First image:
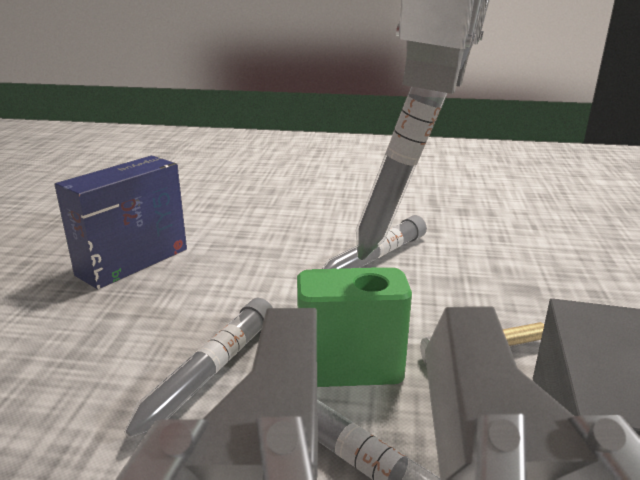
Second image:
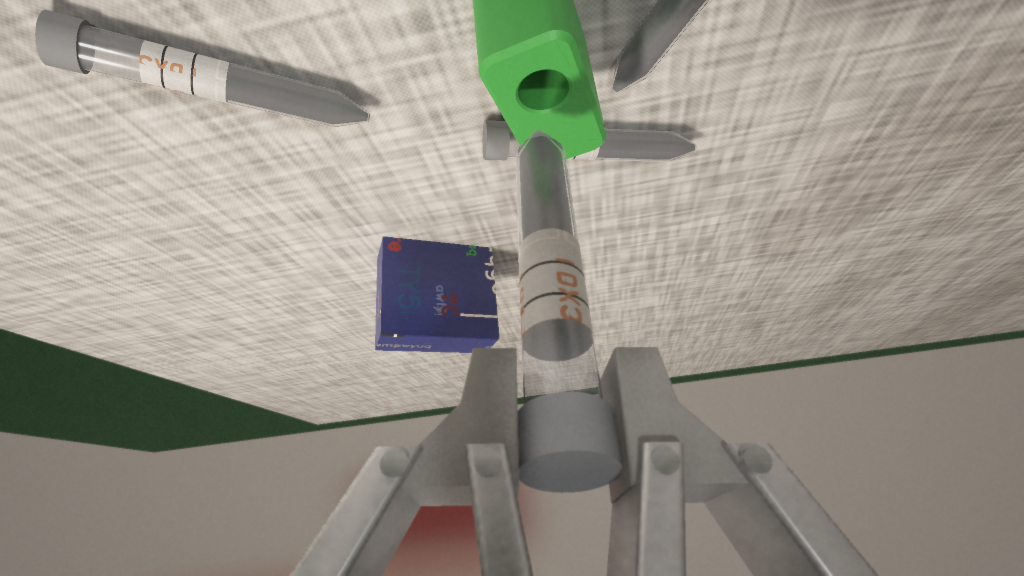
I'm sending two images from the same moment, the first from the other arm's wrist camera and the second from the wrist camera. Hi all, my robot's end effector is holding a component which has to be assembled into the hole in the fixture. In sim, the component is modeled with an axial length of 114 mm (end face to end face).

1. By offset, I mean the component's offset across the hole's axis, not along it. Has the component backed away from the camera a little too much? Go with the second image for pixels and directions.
Yes
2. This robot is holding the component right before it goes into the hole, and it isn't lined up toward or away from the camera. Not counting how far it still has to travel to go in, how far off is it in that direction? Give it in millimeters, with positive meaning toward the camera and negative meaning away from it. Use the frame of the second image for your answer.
-6 mm
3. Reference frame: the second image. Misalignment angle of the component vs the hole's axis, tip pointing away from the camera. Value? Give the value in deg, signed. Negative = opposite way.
17.5
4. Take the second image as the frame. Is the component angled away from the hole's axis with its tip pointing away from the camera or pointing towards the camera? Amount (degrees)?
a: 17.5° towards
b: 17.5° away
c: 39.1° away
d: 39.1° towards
b
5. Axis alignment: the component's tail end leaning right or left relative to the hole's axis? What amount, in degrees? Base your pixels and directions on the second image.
1.4° left
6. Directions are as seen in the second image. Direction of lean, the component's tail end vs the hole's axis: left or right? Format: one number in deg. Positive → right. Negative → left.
-1.4
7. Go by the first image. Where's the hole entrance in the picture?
[371, 282]
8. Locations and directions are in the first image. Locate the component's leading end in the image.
[360, 257]
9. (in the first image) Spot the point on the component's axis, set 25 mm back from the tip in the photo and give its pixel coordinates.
[378, 215]
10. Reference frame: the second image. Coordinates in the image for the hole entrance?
[543, 92]
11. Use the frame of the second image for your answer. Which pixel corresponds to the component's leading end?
[538, 134]
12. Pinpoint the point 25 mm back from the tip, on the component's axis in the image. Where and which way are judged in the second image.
[542, 179]
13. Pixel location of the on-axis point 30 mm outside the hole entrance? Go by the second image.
[555, 165]
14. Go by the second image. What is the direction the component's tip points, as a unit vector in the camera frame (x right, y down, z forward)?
[-0.01, -0.74, 0.67]
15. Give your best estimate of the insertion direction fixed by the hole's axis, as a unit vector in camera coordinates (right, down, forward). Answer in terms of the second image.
[-0.09, -0.90, 0.42]
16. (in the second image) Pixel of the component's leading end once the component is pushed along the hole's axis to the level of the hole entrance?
[534, 108]
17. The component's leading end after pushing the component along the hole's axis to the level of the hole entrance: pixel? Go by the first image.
[360, 277]
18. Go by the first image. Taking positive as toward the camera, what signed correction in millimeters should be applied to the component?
+4 mm
